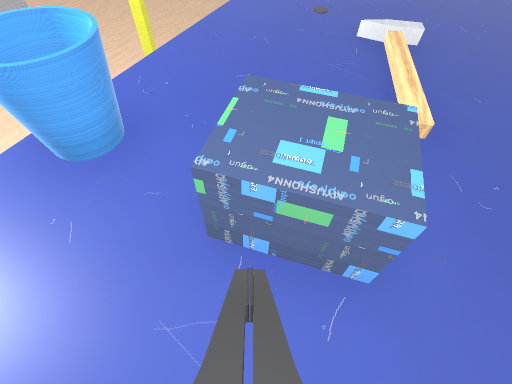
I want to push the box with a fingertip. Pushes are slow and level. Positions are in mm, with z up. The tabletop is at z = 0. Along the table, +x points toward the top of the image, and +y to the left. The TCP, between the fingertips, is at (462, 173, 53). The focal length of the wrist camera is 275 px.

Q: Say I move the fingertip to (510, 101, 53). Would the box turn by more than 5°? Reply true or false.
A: true

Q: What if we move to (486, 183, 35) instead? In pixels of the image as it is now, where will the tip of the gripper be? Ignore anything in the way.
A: (230, 242)

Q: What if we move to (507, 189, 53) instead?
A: (219, 190)
